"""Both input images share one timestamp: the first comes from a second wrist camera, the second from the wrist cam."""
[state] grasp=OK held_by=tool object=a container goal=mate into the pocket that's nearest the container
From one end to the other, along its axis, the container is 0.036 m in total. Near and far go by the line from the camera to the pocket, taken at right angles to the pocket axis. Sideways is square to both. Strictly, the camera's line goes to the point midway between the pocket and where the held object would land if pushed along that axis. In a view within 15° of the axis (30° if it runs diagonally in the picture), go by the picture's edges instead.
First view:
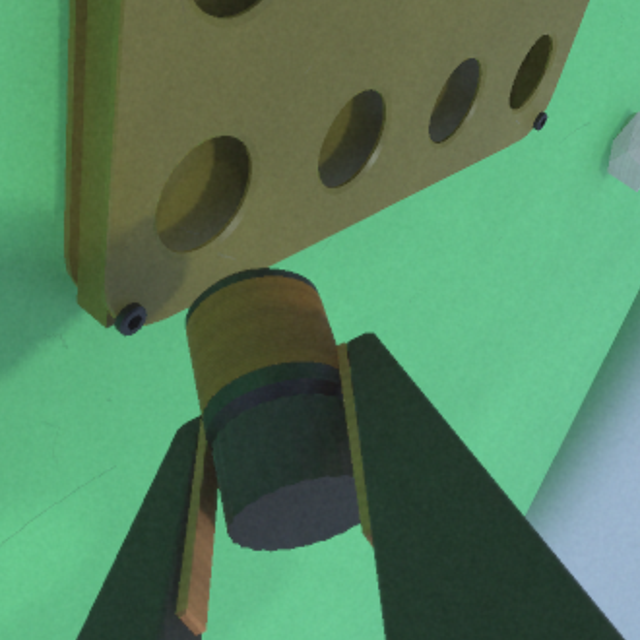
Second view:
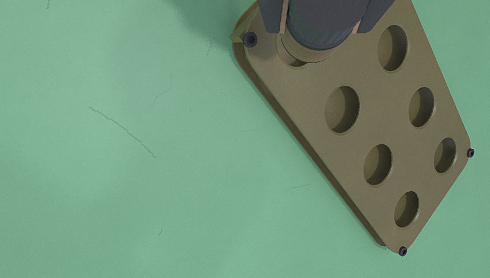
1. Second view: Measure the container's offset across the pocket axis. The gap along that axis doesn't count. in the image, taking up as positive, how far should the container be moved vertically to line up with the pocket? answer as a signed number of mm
-1.7 mm
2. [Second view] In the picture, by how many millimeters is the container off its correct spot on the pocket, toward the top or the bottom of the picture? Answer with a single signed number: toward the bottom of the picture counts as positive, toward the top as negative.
-1.7 mm
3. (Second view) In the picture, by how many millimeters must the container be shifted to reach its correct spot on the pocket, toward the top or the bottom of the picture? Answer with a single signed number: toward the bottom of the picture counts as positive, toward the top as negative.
+1.7 mm
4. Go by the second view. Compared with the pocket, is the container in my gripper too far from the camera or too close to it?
It's too close to the camera.
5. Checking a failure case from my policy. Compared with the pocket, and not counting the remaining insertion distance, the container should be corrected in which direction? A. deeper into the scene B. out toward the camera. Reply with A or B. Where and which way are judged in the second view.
A
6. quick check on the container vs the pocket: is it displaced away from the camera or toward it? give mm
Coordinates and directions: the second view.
toward the camera, 11.1 mm
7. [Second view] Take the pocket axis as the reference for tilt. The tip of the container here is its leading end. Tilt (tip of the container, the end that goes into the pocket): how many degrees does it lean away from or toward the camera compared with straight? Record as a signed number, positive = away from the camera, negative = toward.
30°
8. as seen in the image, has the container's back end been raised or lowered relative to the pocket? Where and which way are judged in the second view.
it's been raised.
